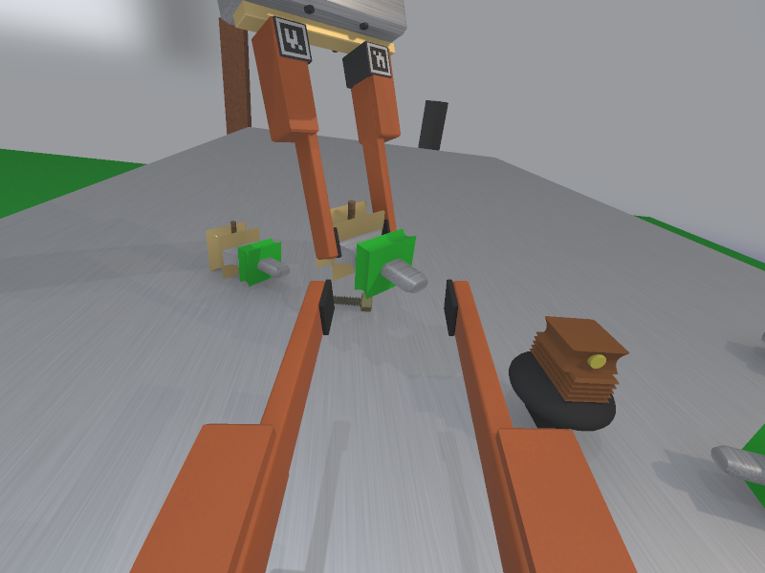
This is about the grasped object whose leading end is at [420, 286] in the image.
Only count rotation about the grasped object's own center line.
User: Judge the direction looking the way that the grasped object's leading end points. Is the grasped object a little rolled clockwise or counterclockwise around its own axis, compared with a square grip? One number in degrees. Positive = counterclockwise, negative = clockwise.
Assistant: -6.6

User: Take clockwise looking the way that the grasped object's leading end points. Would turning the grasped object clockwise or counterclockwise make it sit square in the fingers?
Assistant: counterclockwise

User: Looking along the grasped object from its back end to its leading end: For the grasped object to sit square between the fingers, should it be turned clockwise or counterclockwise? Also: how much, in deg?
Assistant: counterclockwise, 6.6°

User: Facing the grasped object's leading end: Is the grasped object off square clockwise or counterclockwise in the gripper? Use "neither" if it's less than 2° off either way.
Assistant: counterclockwise
